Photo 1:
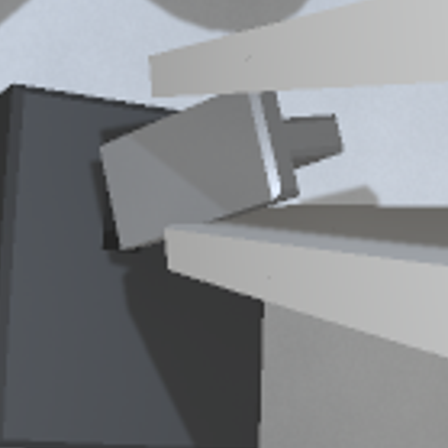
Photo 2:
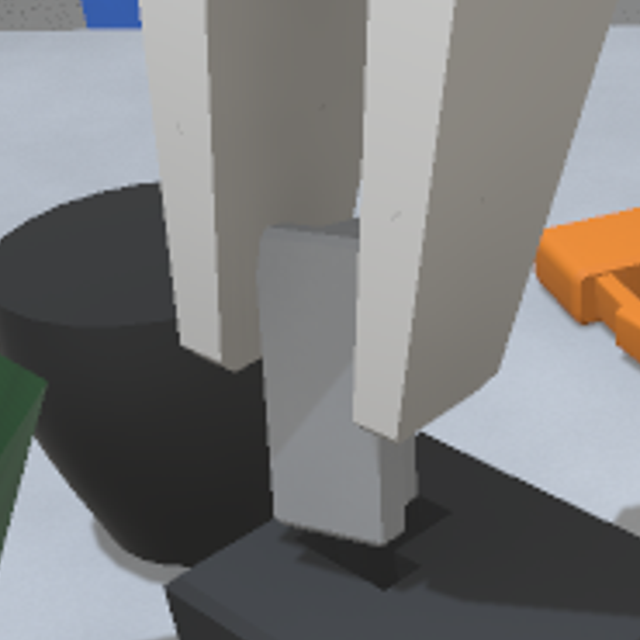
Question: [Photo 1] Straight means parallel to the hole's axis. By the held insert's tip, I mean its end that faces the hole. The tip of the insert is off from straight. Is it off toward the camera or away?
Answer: toward

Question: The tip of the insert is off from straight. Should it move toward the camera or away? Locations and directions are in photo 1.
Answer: away

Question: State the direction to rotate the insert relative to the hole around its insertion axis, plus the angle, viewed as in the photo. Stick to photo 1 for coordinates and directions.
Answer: clockwise, 15°

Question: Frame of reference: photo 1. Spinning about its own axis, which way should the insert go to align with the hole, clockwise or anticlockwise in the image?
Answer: It should go clockwise.

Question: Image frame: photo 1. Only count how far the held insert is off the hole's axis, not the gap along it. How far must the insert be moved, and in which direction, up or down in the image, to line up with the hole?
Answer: 1.0 mm down

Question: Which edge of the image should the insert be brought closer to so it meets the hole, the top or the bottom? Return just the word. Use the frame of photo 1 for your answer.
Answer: bottom

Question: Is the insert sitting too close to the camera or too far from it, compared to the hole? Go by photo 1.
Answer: Too close

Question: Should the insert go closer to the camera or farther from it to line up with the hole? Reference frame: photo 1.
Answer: Farther

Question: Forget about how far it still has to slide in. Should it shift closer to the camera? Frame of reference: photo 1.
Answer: No
